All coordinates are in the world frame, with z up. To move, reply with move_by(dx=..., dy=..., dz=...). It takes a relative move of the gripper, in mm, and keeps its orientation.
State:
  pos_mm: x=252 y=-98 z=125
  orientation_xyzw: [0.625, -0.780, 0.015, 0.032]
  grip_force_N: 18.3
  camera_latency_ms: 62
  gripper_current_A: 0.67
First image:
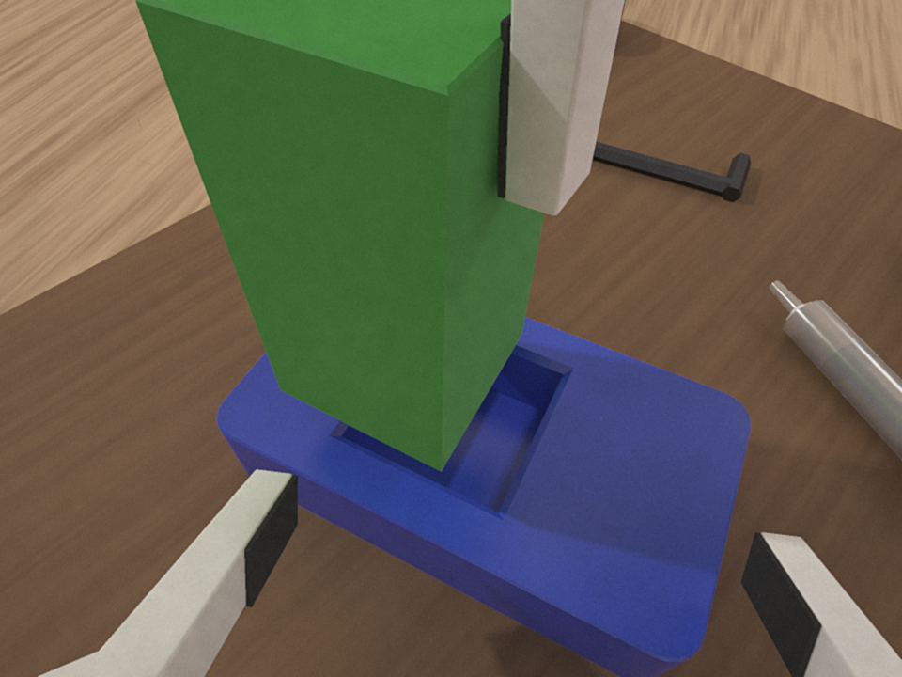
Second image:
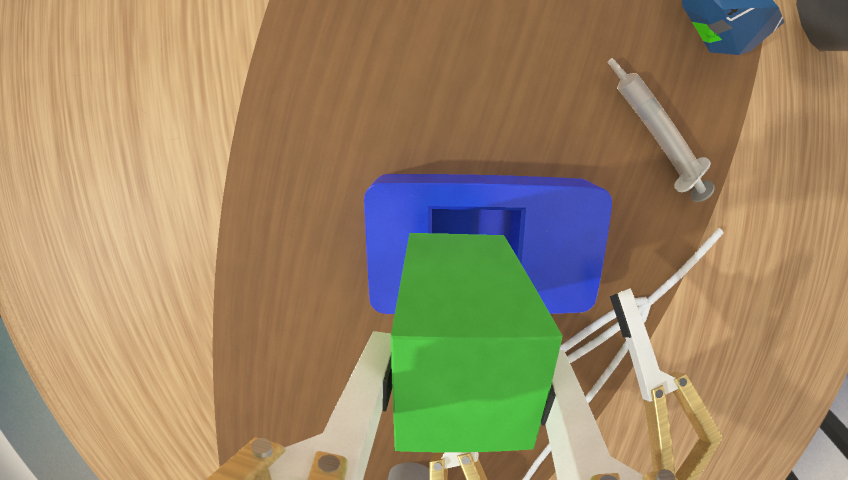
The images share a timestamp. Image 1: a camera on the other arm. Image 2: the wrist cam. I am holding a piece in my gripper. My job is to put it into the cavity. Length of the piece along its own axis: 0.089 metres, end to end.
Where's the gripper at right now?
x=252 y=-98 z=125
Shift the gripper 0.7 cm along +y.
move_by(dx=0, dy=7, dz=0)
